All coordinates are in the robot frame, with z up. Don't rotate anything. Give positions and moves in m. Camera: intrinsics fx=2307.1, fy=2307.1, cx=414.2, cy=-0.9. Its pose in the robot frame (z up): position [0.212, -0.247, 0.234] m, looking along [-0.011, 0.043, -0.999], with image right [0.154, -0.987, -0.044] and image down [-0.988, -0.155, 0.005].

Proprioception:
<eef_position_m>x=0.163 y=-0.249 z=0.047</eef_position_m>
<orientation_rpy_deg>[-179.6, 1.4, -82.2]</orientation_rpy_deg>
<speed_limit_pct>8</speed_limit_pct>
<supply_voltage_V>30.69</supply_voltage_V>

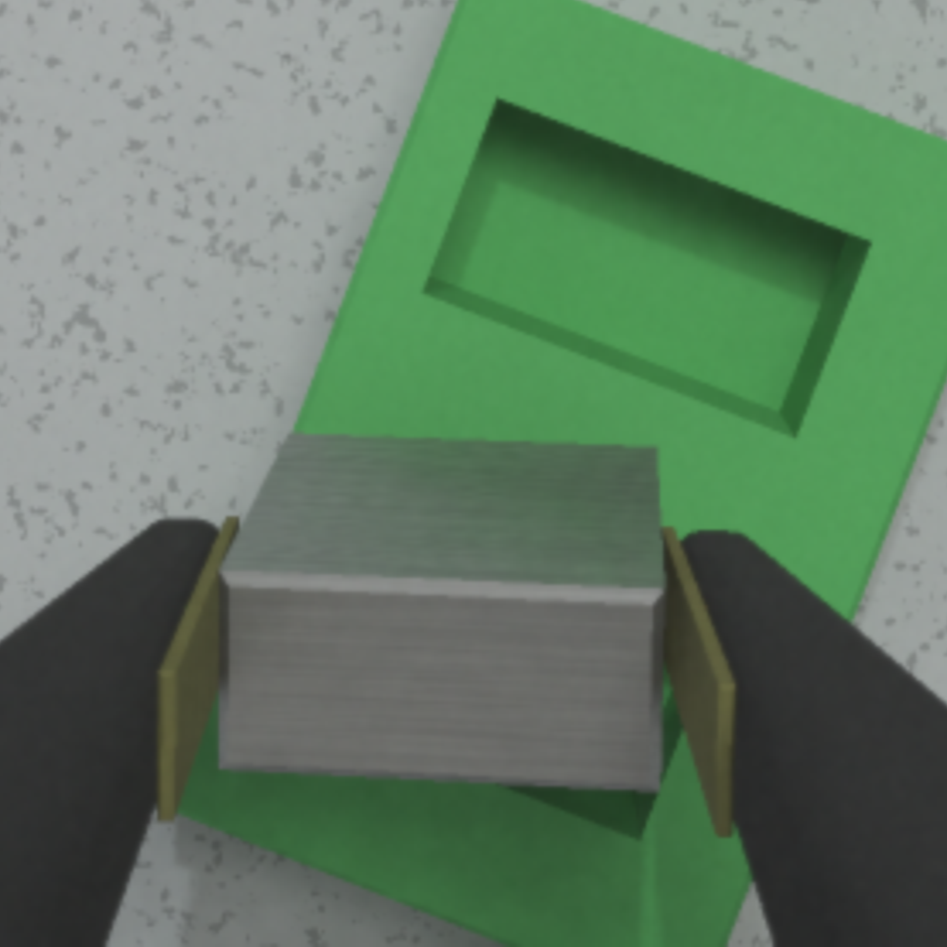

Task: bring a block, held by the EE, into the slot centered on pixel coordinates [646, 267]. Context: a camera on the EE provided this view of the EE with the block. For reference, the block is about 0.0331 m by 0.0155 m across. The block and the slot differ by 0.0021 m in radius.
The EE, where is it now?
x=0.163 y=-0.249 z=0.047
